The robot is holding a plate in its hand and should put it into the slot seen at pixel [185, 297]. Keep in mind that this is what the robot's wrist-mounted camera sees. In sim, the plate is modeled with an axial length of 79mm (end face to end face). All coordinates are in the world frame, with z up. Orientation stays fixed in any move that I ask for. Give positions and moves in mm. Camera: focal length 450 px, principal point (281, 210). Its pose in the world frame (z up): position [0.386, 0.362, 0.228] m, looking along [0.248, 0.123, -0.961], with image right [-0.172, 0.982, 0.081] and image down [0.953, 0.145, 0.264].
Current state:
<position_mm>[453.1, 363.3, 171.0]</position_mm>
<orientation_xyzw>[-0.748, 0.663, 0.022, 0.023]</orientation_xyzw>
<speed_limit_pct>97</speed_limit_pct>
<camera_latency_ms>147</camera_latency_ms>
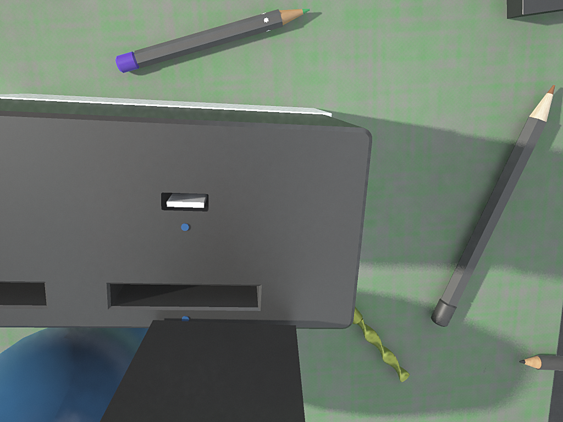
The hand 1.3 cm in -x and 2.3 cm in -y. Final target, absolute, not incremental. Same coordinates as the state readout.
[440.1, 340.3, 171.0]

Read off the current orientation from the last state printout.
[-0.748, 0.663, 0.022, 0.023]

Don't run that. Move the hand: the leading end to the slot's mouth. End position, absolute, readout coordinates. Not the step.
[445.6, 351.1, 168.2]
